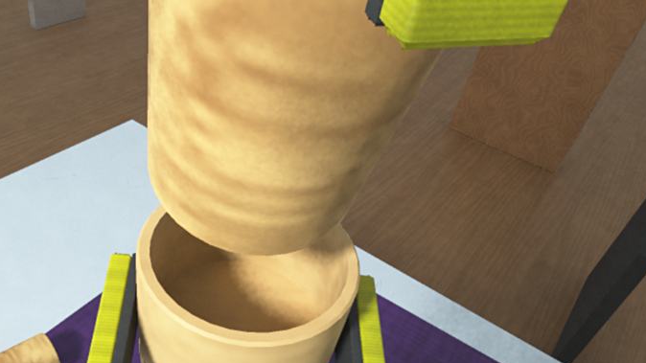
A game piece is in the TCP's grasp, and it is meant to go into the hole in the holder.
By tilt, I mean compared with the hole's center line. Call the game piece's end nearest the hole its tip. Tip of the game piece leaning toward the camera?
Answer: No
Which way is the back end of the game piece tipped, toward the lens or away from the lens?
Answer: Toward the lens
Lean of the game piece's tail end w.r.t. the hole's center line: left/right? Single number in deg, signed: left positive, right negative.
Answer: -4
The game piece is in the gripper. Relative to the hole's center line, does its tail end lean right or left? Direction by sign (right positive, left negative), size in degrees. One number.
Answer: 4
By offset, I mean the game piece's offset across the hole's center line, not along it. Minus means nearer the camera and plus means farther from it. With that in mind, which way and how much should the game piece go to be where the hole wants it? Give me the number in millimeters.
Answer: -3.7 mm
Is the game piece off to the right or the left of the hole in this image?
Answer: The left
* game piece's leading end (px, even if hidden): (253, 165)
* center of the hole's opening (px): (250, 250)
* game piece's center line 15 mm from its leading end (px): (276, 80)
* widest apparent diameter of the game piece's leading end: 201 px
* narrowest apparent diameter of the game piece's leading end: 160 px
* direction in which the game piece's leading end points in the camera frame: [-0.15, 0.48, 0.86]
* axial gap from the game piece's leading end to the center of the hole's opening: 11.9 mm
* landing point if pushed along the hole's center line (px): (242, 230)
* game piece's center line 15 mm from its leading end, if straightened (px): (269, 57)
